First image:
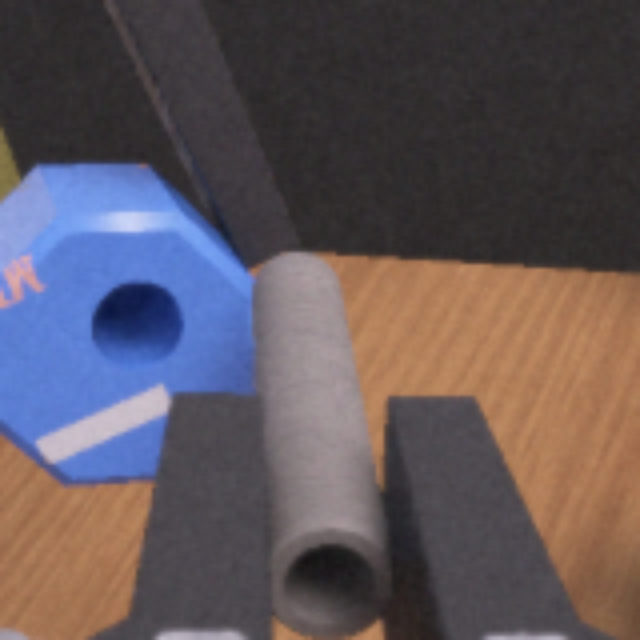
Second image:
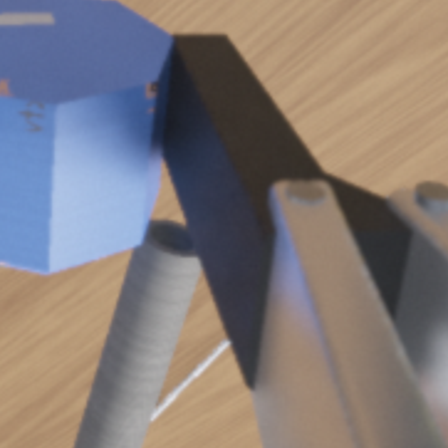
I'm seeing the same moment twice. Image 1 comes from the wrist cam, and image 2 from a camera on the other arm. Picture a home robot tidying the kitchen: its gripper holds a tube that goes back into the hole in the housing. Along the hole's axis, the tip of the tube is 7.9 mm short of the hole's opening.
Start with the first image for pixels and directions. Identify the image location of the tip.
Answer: [296, 295]
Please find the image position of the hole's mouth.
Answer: [137, 326]
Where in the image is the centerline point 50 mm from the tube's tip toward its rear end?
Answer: [312, 434]
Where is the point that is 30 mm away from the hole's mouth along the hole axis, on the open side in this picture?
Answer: [172, 398]
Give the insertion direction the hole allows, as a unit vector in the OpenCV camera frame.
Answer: [-0.22, -0.40, 0.89]
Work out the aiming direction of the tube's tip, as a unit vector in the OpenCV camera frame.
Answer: [-0.02, -0.43, 0.90]
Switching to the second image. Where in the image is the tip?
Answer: [173, 237]
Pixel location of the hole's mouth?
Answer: [55, 213]
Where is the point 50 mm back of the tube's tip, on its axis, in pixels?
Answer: [107, 446]
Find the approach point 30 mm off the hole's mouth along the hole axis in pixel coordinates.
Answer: [49, 345]
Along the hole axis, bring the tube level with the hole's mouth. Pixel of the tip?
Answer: [177, 201]
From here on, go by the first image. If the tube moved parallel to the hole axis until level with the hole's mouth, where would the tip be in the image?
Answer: [283, 279]
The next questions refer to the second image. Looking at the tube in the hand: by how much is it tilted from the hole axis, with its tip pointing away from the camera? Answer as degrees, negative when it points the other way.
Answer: 5.8
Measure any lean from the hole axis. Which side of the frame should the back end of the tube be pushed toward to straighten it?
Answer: Right
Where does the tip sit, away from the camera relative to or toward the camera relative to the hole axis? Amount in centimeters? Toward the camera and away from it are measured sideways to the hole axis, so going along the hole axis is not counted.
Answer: away, 0.8 cm
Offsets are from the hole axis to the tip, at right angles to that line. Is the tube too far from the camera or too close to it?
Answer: Too far from the camera, by 8 mm.
